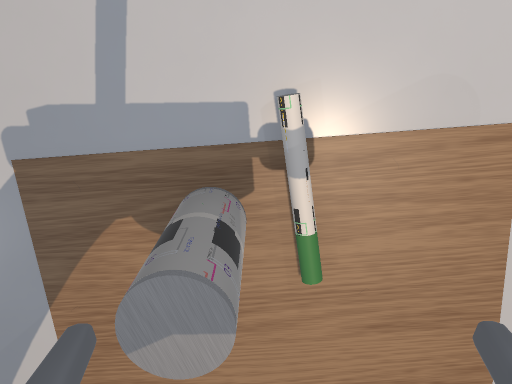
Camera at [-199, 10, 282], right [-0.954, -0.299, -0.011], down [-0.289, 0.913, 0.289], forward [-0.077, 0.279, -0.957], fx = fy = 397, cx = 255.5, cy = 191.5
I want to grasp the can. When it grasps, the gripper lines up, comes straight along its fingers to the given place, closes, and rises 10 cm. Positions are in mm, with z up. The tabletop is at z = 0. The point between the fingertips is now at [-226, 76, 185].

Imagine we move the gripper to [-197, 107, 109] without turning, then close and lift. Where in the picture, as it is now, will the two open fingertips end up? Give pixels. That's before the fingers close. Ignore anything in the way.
[85, 271] and [309, 269]

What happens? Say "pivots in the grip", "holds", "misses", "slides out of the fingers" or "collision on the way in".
holds

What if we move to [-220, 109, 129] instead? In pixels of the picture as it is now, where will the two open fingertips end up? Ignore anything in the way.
[117, 310] and [362, 308]

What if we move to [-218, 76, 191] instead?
[54, 340] and [459, 337]
